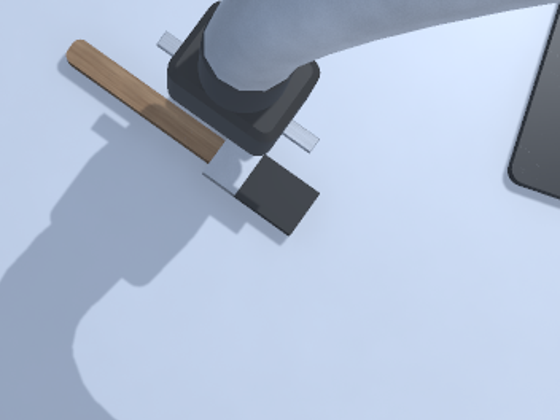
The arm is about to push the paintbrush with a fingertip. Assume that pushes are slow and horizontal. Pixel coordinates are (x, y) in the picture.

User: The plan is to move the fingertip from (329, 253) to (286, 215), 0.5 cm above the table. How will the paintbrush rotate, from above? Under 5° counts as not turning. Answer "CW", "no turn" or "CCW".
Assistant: no turn
